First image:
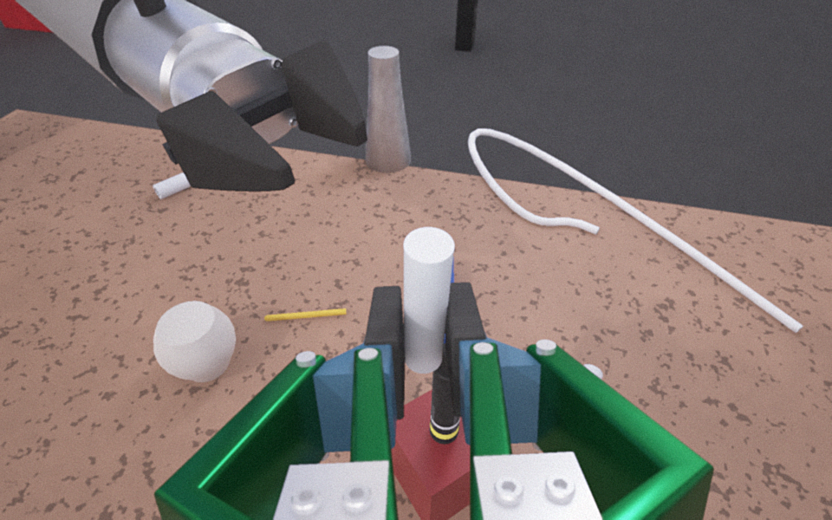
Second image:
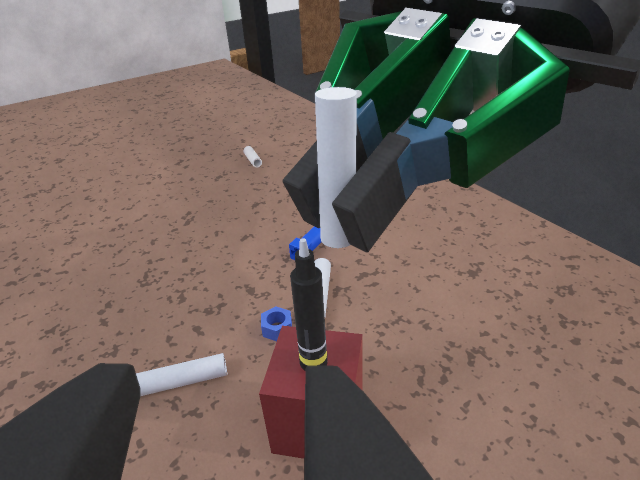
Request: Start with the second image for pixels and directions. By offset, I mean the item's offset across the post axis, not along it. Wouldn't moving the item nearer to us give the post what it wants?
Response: No
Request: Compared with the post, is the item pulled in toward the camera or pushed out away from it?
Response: Pulled in
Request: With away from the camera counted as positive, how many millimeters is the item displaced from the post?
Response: -1.6 mm
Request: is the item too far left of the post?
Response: no
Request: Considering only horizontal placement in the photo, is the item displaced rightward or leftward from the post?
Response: It's displaced rightward.
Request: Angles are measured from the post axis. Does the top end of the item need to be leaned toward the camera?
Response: Yes
